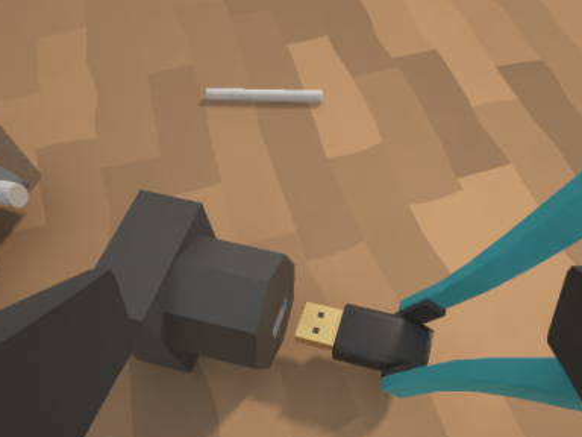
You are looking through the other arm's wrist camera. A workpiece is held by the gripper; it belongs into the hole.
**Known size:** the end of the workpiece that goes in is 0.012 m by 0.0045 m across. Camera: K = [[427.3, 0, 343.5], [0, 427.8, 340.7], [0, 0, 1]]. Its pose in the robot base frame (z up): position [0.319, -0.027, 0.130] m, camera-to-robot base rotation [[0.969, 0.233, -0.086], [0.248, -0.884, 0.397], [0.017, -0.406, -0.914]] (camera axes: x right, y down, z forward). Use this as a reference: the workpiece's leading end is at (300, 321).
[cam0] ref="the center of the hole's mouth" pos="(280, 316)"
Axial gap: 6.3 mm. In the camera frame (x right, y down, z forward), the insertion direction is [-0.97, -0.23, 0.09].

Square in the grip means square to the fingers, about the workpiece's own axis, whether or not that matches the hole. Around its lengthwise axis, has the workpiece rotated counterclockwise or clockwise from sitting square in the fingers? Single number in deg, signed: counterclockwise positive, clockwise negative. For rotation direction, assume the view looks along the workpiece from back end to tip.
0

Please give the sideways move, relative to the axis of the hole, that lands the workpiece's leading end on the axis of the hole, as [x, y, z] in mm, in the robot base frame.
[0.0, 0.0, 0.0]

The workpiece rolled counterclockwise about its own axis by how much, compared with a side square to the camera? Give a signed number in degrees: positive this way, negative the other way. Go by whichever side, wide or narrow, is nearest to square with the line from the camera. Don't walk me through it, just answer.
-25

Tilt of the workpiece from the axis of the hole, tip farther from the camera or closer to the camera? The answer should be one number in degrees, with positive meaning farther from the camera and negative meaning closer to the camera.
0

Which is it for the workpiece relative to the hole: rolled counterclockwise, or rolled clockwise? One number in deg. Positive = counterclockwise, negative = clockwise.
0

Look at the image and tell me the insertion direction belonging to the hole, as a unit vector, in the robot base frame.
[-1.00, 0.00, 0.00]

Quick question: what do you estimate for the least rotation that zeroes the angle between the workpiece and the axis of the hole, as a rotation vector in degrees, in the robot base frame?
[0, 0, 0]
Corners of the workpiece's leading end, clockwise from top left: (305, 300), (306, 308), (295, 342), (293, 336)
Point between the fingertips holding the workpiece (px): (397, 348)
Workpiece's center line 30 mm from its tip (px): (398, 345)
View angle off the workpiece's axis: 79 degrees
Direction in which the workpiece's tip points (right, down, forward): [-0.97, -0.24, 0.08]
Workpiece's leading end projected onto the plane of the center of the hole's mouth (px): (280, 316)
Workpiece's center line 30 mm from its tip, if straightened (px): (398, 344)
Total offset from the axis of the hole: 0.0 mm
